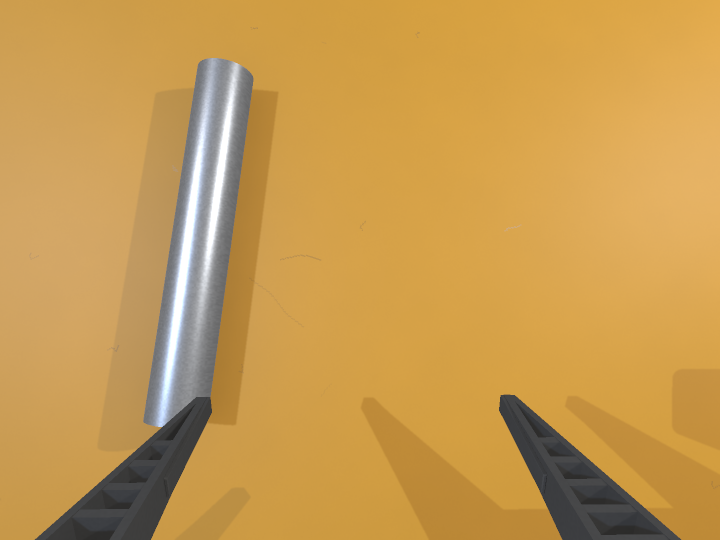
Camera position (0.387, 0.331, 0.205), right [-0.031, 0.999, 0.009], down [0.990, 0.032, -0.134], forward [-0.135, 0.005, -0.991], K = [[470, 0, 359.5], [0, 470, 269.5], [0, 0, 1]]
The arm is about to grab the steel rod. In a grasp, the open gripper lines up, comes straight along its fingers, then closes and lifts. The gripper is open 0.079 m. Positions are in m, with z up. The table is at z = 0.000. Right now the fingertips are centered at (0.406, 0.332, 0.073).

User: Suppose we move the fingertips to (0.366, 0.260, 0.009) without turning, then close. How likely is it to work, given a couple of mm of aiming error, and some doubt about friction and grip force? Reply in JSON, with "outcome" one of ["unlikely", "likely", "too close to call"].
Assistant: {"outcome": "likely"}

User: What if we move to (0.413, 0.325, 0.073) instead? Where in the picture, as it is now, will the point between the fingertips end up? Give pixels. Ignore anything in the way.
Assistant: (328, 429)

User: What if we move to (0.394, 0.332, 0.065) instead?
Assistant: (357, 357)

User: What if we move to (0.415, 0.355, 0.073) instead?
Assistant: (441, 438)

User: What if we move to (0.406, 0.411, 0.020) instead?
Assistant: (559, 389)

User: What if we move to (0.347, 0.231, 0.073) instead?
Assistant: (14, 183)

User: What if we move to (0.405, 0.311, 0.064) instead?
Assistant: (284, 394)

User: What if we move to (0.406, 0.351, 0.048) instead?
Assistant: (415, 394)
